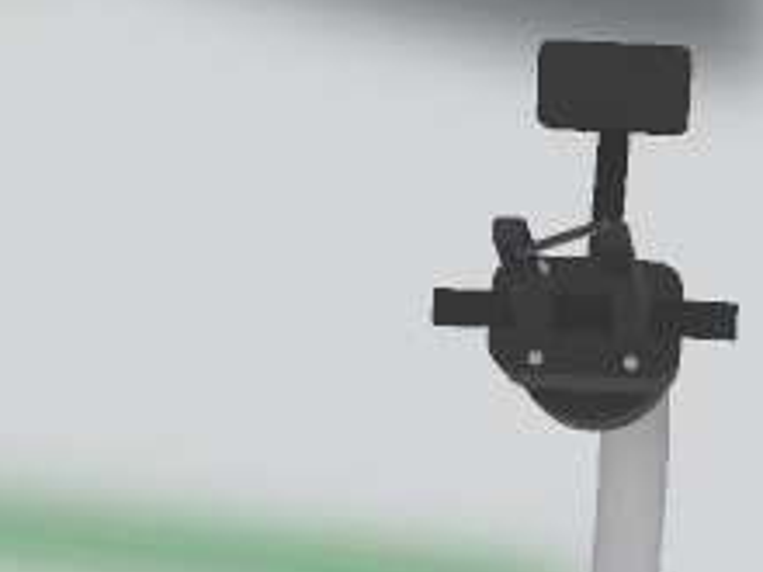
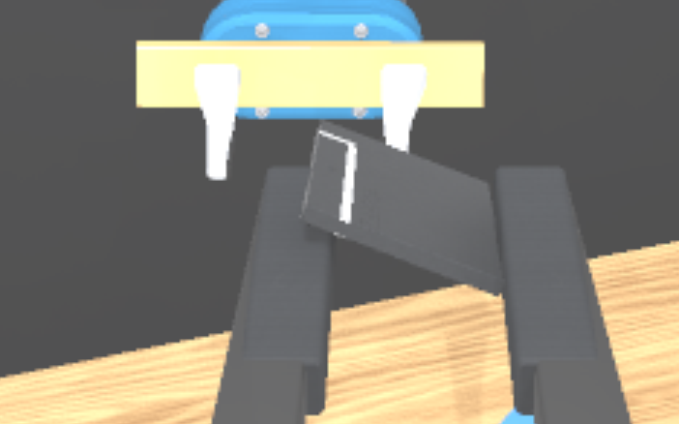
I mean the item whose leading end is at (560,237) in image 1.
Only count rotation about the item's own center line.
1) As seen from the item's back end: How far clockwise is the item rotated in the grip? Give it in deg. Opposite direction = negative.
+21.2

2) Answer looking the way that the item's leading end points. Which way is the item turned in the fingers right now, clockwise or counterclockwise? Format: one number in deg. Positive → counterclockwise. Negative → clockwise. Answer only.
-21.2

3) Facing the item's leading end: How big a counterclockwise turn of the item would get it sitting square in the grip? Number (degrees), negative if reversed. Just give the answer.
-21.2

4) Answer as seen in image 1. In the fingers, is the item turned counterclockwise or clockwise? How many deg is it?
Counterclockwise, 21.2°
